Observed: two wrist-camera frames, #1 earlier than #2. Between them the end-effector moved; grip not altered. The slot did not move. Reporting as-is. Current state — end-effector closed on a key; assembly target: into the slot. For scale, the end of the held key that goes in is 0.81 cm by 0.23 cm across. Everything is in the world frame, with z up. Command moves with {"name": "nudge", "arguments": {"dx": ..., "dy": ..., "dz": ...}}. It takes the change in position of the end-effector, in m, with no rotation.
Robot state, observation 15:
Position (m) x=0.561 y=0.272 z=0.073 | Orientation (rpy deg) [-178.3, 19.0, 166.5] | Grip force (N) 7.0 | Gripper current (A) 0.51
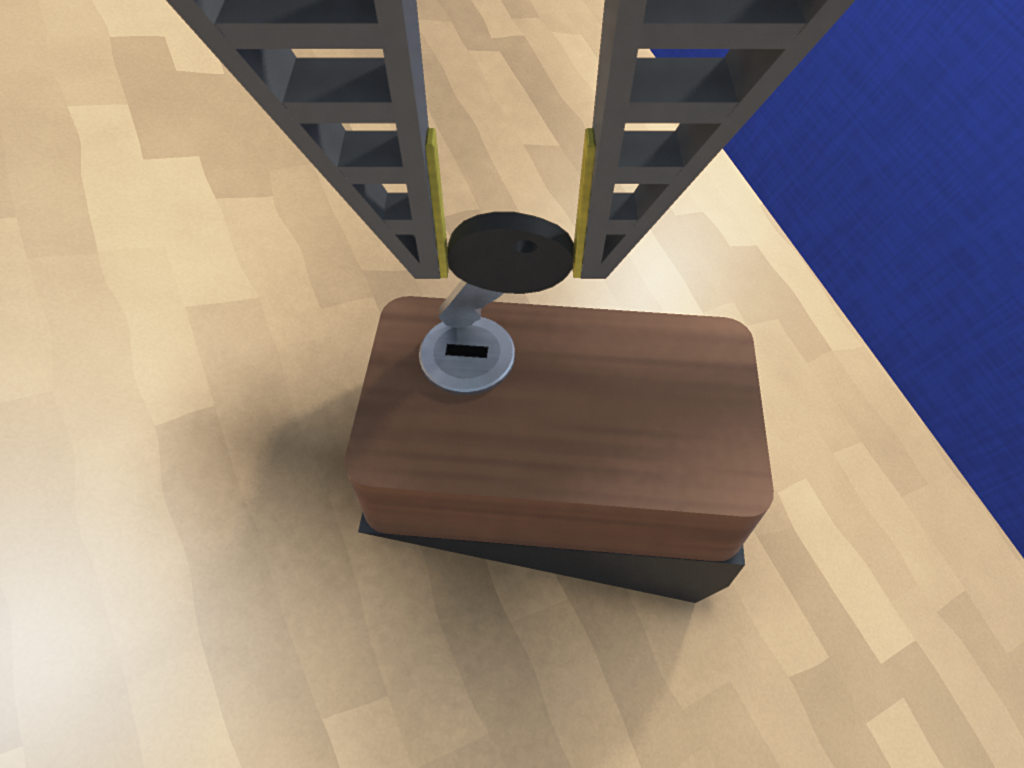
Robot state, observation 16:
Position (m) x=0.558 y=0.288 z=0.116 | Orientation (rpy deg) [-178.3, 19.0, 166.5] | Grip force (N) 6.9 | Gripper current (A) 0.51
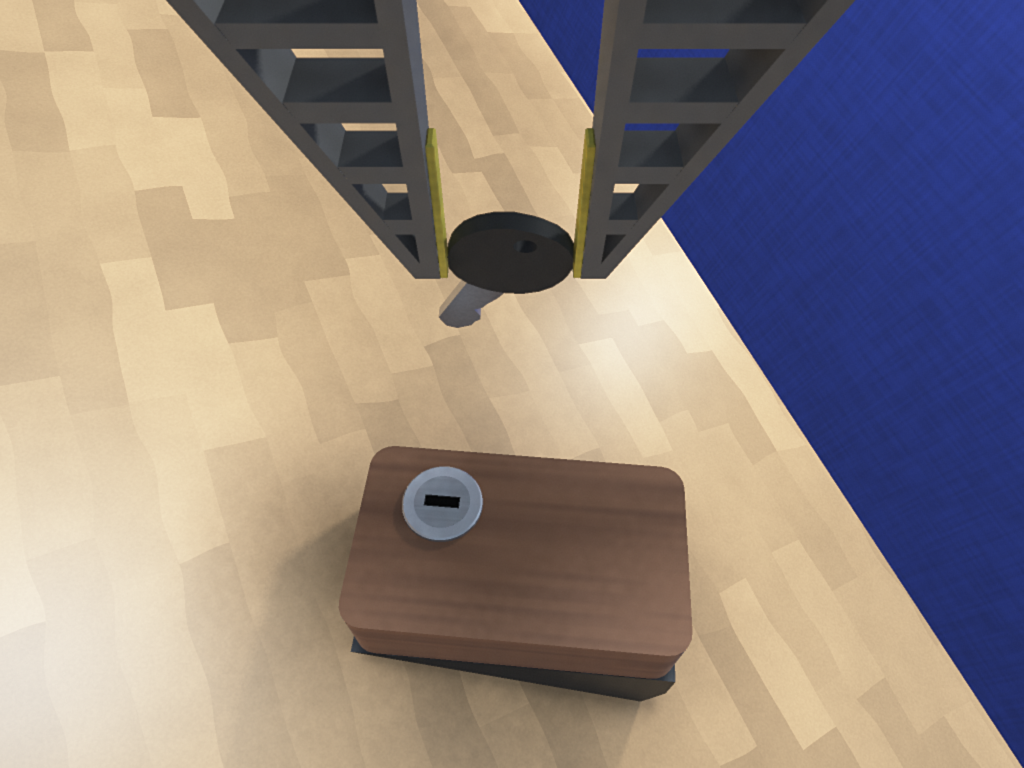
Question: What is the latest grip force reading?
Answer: 6.9 N
